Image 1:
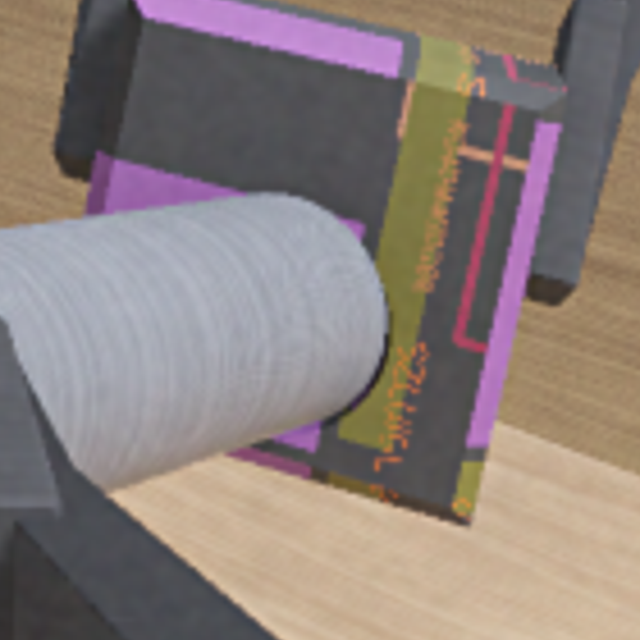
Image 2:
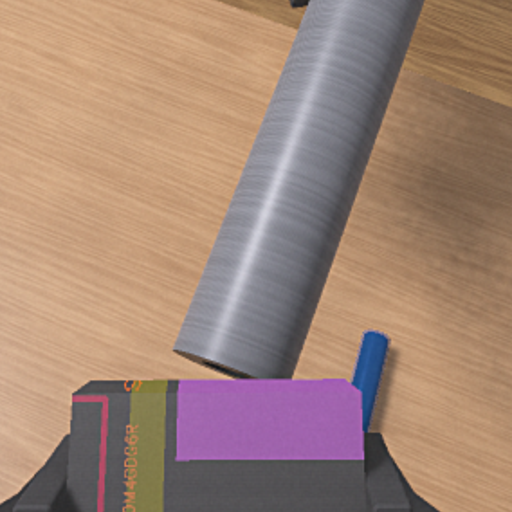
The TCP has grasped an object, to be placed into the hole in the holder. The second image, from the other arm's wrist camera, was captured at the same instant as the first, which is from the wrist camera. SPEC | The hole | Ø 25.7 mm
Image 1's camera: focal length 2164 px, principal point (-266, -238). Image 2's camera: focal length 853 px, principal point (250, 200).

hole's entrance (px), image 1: (271, 320)
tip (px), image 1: (276, 307)
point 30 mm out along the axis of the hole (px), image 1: (250, 392)
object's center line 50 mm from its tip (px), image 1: (51, 361)
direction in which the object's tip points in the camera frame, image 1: [0.61, 0.10, 0.79]
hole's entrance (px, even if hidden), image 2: (230, 396)
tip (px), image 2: (229, 372)
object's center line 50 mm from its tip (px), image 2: (310, 153)
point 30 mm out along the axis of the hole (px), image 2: (231, 253)
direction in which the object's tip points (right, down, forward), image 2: [-0.35, 0.90, -0.27]
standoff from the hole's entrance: 5 mm
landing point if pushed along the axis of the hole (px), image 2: (228, 394)
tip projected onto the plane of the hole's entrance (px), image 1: (278, 298)

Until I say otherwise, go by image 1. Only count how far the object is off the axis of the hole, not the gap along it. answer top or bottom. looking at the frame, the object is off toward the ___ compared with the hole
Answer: top

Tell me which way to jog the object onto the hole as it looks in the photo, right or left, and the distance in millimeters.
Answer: Left, 1 millimeter

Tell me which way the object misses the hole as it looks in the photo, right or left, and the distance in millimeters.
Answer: Right, 1 millimeter

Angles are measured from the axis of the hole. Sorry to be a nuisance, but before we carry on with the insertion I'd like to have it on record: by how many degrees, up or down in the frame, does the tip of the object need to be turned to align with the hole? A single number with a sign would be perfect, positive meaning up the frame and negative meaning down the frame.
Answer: +5°

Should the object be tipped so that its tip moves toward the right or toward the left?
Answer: Its tip should move toward the left.

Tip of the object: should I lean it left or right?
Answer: Left.

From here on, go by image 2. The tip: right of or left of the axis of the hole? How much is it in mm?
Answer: 0 mm
